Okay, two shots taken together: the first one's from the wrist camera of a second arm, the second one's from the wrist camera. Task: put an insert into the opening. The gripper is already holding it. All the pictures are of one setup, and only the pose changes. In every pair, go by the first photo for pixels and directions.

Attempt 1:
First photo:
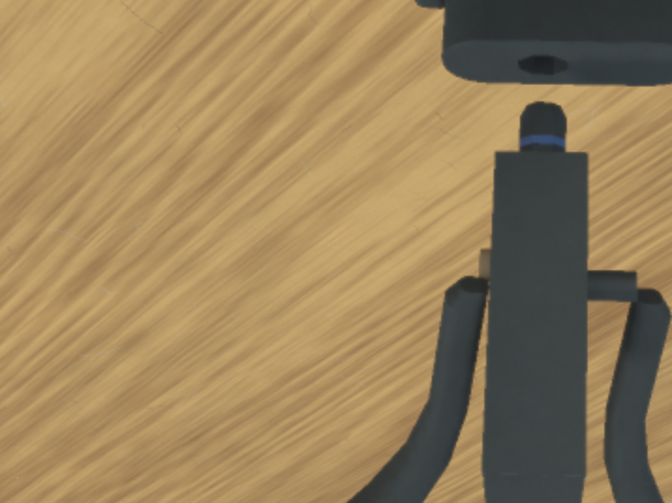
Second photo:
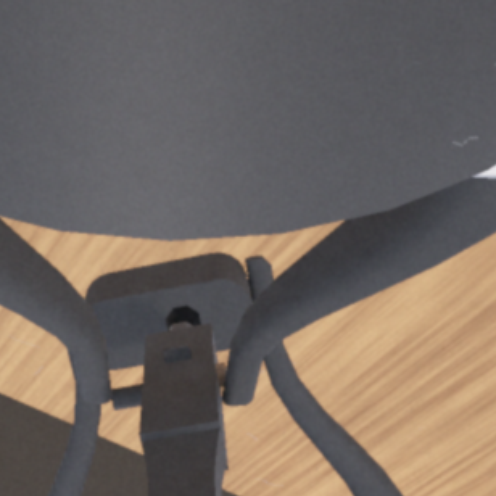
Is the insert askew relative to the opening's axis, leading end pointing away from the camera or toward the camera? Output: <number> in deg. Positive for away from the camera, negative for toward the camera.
0
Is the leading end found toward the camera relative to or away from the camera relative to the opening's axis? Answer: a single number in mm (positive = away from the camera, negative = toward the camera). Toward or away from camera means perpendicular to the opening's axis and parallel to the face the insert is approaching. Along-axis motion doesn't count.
0.0
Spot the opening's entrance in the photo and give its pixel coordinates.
[543, 65]
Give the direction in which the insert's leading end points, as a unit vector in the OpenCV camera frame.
[0.03, -0.92, 0.40]

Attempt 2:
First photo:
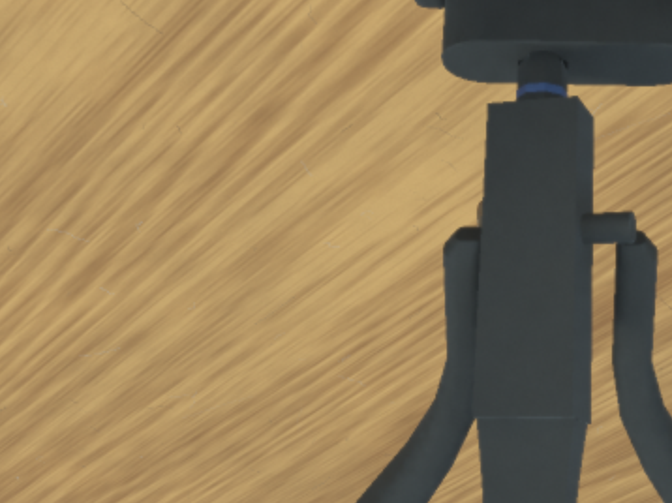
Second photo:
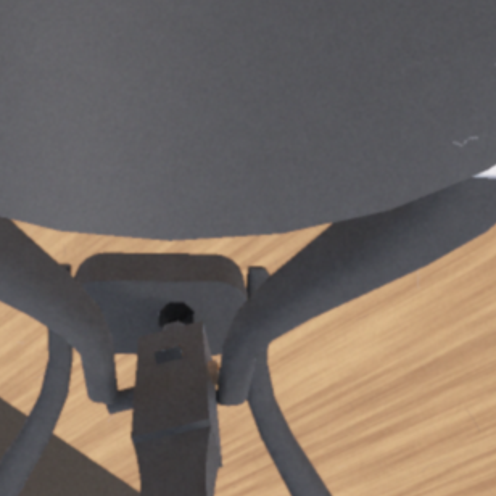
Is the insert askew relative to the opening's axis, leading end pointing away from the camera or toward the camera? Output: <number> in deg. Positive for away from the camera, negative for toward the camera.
0
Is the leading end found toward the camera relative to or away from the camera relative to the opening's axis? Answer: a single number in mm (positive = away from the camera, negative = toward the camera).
-2.9
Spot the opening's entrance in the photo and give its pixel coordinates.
[543, 65]
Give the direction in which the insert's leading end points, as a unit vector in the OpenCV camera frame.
[0.03, -0.92, 0.40]

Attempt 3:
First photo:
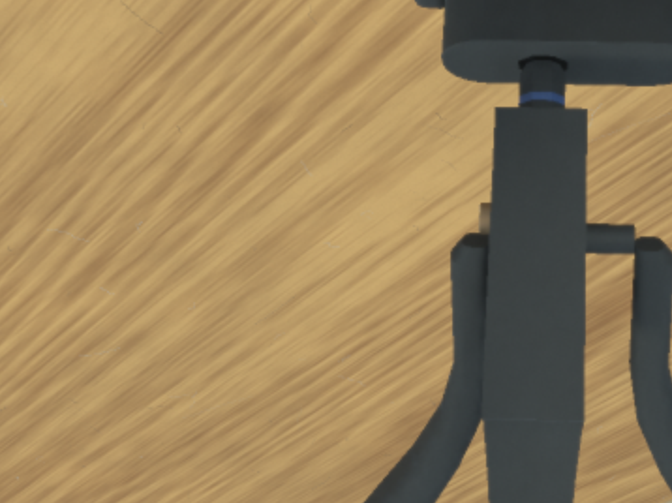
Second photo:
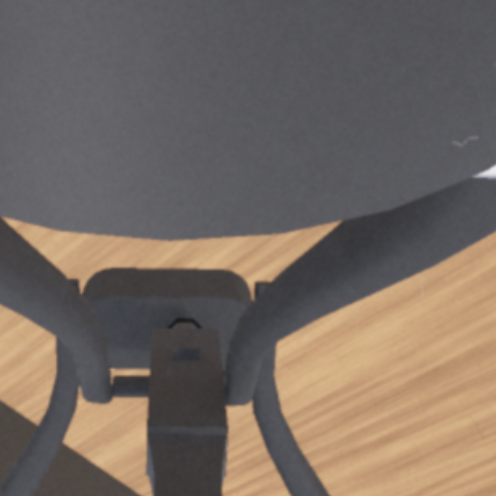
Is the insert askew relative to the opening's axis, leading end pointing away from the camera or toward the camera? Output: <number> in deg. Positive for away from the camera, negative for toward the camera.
0
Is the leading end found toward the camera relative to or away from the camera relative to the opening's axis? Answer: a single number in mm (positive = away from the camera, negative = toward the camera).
0.0
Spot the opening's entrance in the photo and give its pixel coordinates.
[543, 65]
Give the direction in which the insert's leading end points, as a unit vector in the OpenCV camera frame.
[0.03, -0.92, 0.40]

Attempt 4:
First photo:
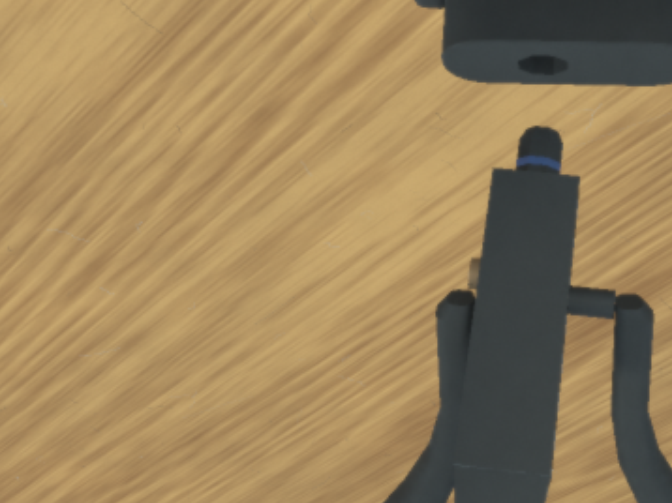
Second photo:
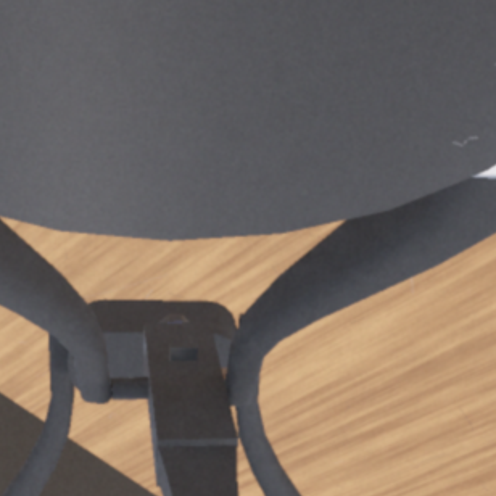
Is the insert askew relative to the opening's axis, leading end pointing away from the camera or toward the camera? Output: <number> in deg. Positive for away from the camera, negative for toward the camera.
3
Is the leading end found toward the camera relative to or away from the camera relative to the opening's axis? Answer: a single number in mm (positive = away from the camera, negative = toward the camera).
10.7
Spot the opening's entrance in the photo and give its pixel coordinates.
[543, 65]
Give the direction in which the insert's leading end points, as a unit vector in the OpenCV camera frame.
[0.11, -0.89, 0.44]
